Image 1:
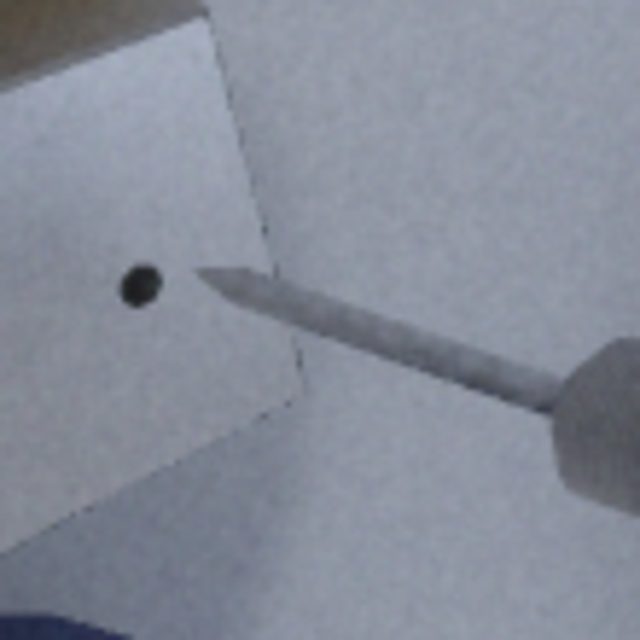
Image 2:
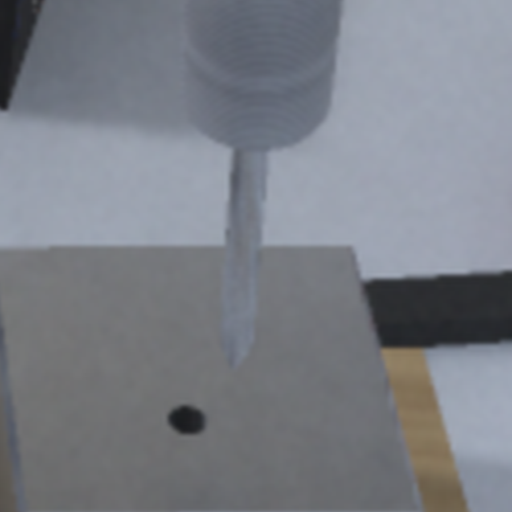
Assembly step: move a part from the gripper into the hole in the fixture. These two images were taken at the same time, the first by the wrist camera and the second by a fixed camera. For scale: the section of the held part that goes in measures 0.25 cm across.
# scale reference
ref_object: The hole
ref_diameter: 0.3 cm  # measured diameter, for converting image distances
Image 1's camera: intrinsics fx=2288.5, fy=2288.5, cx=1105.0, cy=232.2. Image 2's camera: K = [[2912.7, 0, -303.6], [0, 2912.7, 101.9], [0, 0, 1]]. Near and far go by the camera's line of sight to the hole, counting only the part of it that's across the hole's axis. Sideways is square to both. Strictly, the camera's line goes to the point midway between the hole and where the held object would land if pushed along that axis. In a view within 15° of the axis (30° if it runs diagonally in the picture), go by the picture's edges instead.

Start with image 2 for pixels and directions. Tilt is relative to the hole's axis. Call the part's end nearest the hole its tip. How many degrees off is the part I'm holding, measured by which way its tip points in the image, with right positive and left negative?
3°

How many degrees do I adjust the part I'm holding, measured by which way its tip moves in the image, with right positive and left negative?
-3°

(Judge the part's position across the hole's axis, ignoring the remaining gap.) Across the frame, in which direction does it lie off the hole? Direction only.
right

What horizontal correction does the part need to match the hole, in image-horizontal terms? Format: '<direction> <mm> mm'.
left 2.7 mm

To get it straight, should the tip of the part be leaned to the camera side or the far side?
Lean it 12° to the camera side.
